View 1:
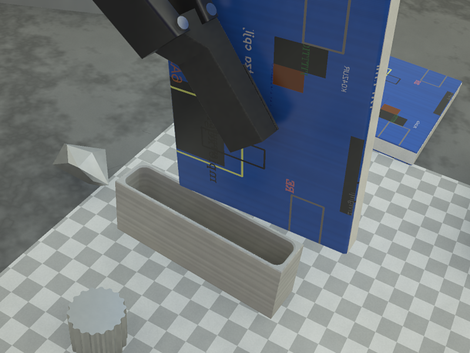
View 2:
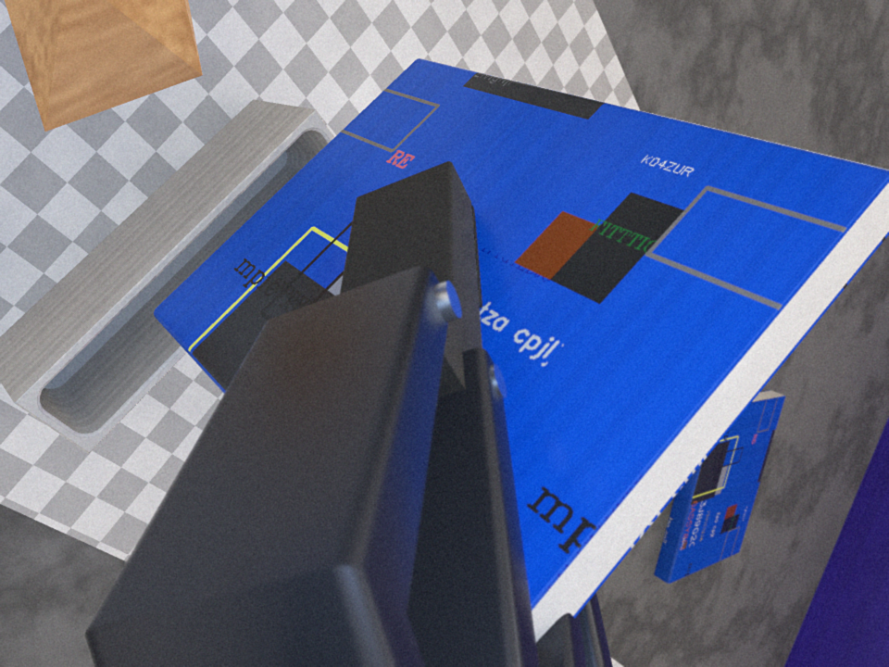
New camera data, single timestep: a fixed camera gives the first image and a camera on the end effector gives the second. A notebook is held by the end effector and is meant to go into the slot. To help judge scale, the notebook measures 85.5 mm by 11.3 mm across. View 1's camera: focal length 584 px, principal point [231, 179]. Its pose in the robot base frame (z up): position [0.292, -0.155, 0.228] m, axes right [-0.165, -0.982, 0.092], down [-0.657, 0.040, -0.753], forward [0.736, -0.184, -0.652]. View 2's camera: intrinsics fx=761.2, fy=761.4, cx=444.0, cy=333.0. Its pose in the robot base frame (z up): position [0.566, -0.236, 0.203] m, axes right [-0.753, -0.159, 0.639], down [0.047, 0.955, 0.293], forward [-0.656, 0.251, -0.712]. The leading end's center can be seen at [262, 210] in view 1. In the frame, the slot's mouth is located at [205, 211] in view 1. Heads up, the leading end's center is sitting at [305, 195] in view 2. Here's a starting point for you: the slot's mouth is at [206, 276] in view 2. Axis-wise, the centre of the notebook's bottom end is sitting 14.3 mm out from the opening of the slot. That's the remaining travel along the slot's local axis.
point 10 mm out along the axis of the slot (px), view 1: [207, 195]
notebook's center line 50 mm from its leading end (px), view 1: [265, 117]
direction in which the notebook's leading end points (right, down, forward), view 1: [0.01, 0.76, 0.65]
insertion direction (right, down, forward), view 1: [-0.09, 0.75, 0.65]
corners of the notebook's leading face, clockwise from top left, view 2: [150, 313], [420, 55], [440, 93], [184, 343]
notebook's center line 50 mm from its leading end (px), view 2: [433, 267]
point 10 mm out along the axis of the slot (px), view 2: [224, 287]
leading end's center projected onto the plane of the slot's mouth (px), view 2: [275, 186]
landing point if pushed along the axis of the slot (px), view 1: [258, 232]

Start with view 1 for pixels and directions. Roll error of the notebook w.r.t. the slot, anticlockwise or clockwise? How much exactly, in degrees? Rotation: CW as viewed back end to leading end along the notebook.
anticlockwise, 1°

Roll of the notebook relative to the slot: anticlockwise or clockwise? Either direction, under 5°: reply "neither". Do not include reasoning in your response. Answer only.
neither

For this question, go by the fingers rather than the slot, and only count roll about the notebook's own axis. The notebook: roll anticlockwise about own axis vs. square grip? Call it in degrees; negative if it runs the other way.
5

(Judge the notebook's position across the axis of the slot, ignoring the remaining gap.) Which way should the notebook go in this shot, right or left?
It should go left.

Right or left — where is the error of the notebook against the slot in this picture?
Right

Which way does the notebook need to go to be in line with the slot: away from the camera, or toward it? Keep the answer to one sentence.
It needs to go away from the camera.
